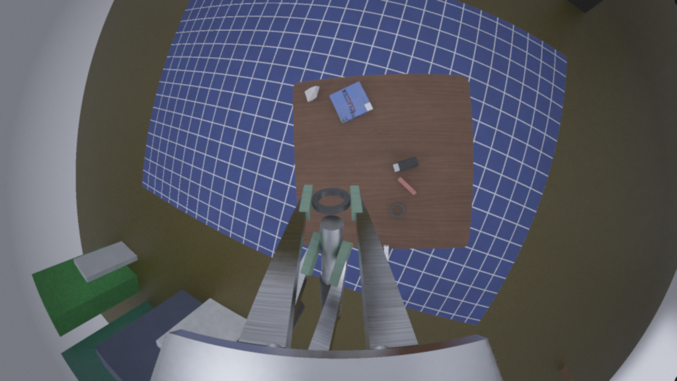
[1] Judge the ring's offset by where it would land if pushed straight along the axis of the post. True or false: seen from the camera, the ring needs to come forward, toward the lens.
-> True
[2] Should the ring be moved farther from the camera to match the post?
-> No
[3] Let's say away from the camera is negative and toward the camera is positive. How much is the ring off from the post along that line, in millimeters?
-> -19.8 mm
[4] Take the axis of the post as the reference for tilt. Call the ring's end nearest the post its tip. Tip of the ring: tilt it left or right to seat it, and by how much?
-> Left by 3.2°
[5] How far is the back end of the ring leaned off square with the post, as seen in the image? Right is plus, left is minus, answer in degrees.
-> -3.2°
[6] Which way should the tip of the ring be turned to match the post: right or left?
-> Left
